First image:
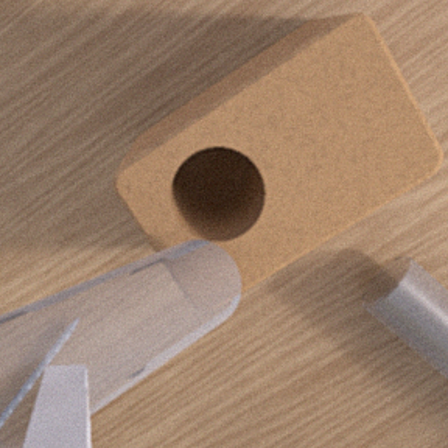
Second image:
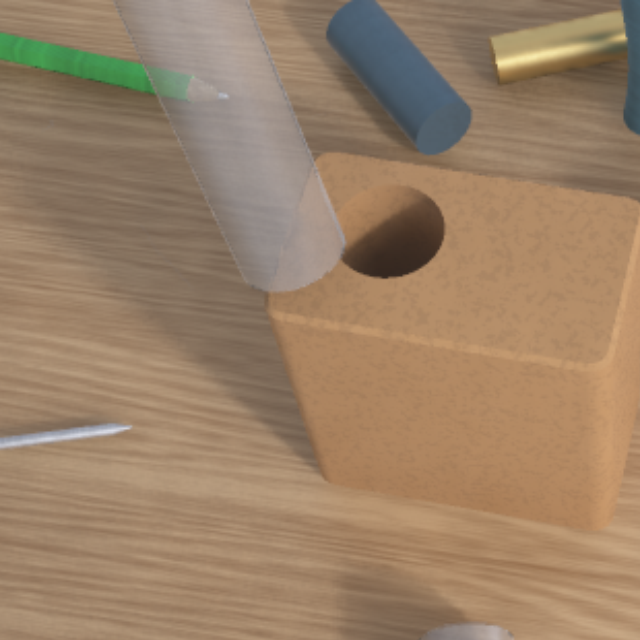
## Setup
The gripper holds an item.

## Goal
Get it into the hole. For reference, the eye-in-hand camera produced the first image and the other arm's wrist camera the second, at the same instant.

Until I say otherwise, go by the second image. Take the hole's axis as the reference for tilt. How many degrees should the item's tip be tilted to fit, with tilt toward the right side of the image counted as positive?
-7°

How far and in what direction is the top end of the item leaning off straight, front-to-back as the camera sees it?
20° away from the camera

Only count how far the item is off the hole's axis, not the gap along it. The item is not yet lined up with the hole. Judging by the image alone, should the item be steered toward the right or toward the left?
Toward the right

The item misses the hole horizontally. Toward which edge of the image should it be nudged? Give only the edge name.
right

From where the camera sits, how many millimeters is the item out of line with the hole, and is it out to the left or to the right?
18.6 mm, to the left

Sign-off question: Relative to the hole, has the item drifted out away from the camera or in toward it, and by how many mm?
In toward the camera, 6.3 mm

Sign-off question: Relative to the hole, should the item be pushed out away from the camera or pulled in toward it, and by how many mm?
Out away from the camera, 6.3 mm
